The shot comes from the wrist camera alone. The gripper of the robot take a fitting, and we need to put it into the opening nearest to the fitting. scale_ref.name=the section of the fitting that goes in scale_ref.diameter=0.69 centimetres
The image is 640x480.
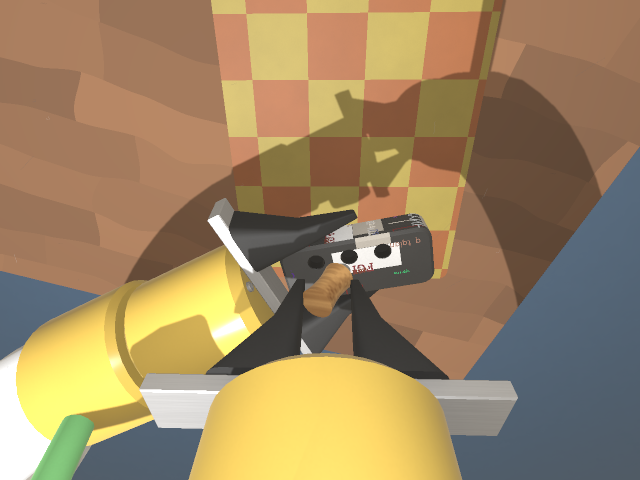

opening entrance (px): (349, 257)
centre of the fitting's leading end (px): (343, 269)
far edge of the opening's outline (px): (349, 263)
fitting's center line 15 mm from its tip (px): (328, 288)
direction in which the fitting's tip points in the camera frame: [0.47, -0.45, 0.76]
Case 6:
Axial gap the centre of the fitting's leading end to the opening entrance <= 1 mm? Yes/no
no
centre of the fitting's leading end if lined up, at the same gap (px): (350, 267)
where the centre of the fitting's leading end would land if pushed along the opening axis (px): (343, 259)
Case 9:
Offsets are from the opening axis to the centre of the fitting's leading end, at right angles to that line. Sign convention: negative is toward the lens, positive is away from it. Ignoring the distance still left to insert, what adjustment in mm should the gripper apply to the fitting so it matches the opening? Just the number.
-1.1
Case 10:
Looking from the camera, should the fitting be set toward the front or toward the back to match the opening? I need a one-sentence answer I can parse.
It should be set toward the front.
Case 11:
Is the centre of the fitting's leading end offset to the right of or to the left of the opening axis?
left
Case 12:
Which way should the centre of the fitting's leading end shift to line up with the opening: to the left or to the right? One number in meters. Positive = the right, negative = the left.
0.0028
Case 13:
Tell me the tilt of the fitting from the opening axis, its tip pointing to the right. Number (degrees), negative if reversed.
26.6
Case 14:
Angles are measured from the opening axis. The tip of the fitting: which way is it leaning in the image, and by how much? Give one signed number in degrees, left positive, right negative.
-26.6°
